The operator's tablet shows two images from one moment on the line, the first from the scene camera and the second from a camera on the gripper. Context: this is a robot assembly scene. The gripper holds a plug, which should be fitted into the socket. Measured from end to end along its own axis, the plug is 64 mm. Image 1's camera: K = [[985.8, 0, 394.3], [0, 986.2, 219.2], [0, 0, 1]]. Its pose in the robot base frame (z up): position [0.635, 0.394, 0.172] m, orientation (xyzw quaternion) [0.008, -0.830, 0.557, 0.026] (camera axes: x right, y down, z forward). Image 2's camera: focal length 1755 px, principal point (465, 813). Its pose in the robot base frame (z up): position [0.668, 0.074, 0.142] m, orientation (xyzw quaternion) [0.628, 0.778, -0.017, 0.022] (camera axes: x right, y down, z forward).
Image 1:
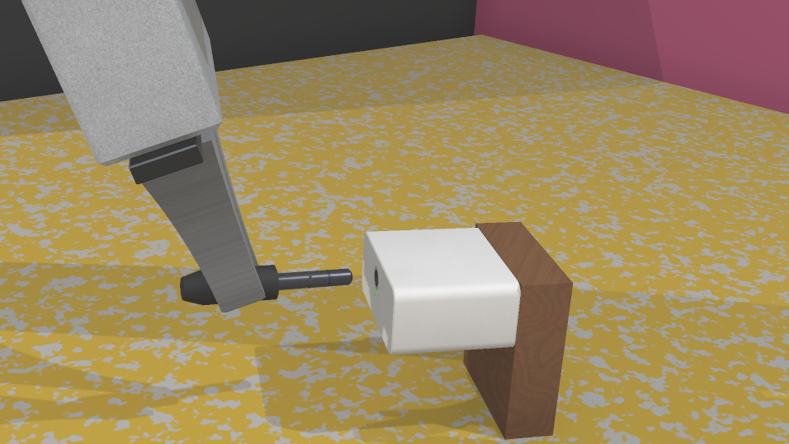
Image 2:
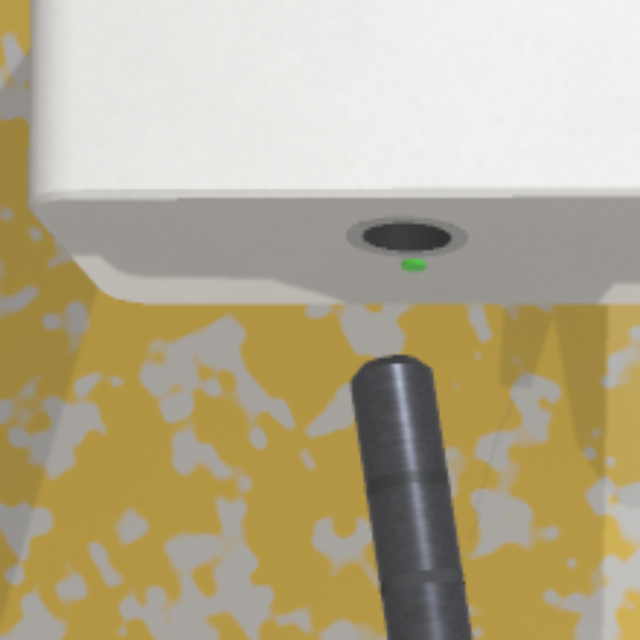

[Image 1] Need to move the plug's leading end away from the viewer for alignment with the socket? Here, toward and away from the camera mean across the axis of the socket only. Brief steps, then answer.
Image 1: tip at (350, 276), socket at (376, 278)
Image 2: tip at (389, 365), socket at (407, 237)
Let g be the gap along the axis, d the offset away from image 1's camera, and s the offset downward in image 1
s ≈ -1.1 mm
In image 1 it looks 9.8 mm out along the axis: 0.98 g + 0.2 d = 9.8
In image 2 it looks -1.2 mm across the axis (right is positive): -0.85 d + 0.52 s = -1.2
Solving: g = 9.8 mm, d = 0.7 mm
Answer: no

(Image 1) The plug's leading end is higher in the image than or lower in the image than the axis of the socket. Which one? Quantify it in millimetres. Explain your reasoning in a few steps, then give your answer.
Tip at (350, 276), socket at (376, 278)
Gap along the axis ≈ 9.9 mm
Pushed straight in, it lands at (375, 275)
Its miss has a component of 2.8 px toward the top of the picture
Scale that way ≈ 2.61 px/mm
Offset = 2.8 / 2.61 = 1.1 mm
Answer: 1.1 mm higher

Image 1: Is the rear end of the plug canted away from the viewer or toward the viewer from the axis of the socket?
toward
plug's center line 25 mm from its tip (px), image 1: (287, 281)
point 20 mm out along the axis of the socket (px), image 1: (324, 280)
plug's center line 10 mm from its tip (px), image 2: (408, 494)
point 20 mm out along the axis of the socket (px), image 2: (403, 500)
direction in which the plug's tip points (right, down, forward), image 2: [-0.15, -0.99, 0.06]
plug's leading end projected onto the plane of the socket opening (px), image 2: (391, 234)
